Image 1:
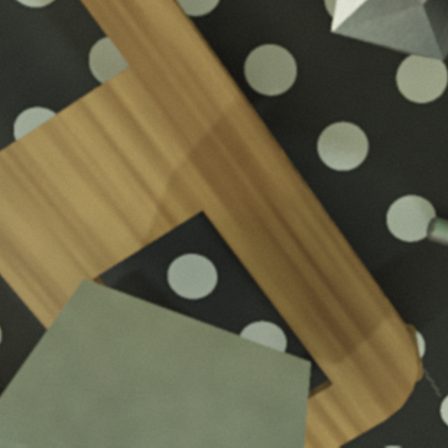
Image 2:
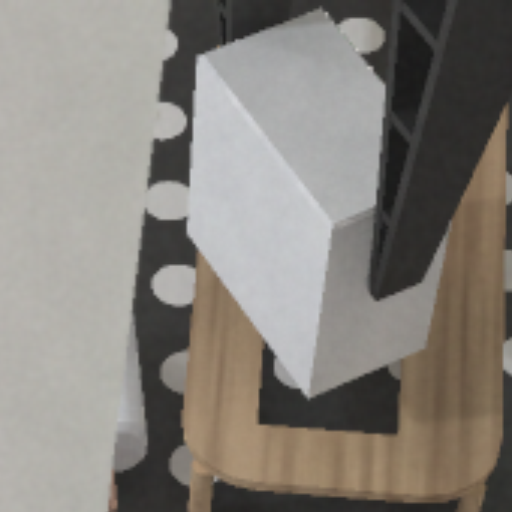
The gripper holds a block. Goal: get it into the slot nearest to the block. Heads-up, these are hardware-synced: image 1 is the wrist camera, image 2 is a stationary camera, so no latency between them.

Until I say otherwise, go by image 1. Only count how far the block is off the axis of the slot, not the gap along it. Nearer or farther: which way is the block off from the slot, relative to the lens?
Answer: Farther

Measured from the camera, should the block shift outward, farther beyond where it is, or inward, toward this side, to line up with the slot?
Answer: Inward

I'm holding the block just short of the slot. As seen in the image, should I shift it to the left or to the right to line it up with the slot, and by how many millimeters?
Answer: To the right, 5.6 mm

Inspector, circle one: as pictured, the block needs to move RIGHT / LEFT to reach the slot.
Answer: Right

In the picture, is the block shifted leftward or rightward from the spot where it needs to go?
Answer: It's shifted leftward.

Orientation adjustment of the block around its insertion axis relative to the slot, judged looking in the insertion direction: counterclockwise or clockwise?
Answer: clockwise

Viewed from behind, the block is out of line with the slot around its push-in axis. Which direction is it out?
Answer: Counterclockwise
